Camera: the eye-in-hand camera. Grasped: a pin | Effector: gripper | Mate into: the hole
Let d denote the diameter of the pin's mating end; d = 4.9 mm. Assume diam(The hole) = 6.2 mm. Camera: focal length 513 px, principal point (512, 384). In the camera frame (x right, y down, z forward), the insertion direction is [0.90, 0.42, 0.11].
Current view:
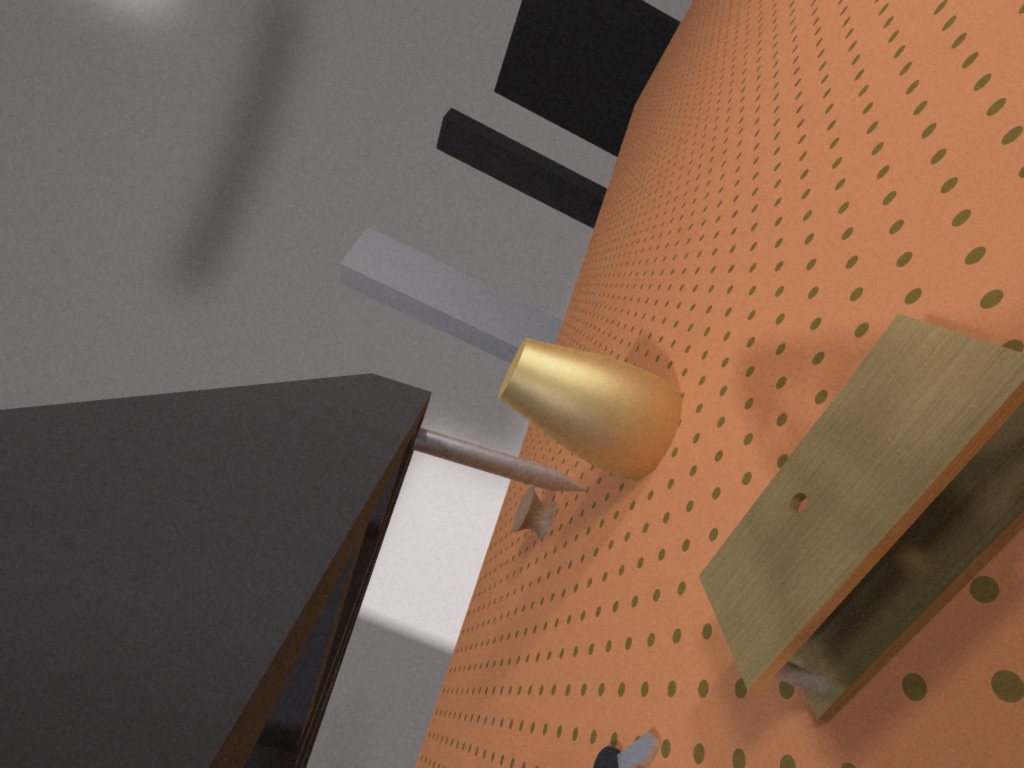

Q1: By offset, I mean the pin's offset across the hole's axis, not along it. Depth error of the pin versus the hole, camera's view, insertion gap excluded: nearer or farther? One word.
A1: nearer

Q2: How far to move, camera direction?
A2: 20.3 mm away from the camera.

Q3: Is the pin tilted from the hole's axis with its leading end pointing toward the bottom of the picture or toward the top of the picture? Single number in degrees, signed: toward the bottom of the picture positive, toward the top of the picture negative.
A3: -7
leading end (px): (585, 489)
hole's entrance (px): (798, 503)
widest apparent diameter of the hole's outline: 23 px
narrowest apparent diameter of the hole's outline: 16 px
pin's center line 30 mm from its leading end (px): (452, 449)
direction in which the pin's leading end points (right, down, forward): [0.95, 0.30, 0.11]
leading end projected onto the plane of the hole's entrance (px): (826, 597)
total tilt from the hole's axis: 7°
